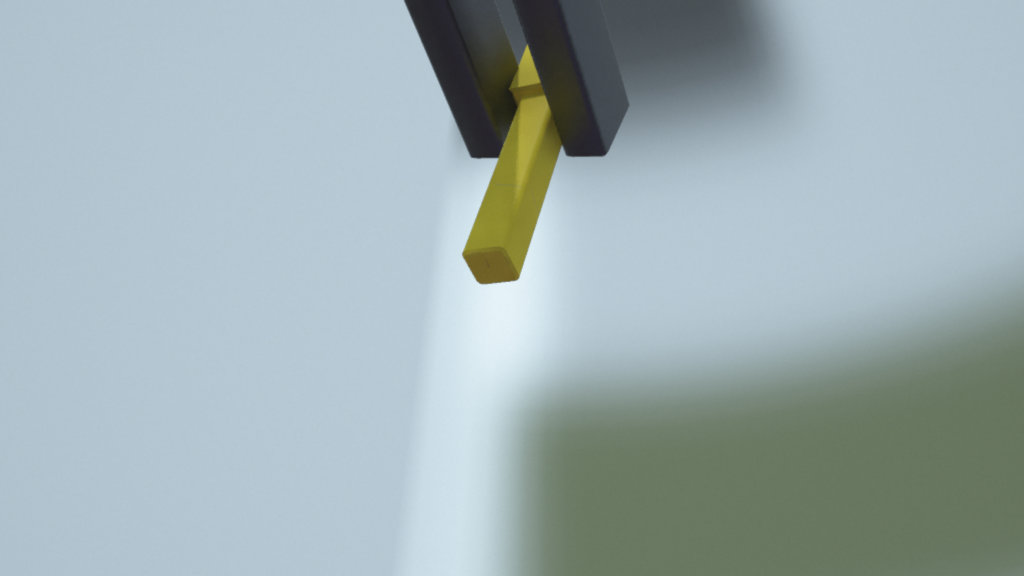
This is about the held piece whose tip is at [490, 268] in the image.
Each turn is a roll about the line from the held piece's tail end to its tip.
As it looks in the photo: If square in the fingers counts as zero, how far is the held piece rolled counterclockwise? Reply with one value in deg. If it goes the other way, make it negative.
4
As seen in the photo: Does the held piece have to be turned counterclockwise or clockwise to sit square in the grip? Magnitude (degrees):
4 degrees clockwise
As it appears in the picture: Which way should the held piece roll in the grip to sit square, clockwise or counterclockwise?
Clockwise
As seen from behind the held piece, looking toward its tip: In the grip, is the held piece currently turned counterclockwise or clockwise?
Clockwise
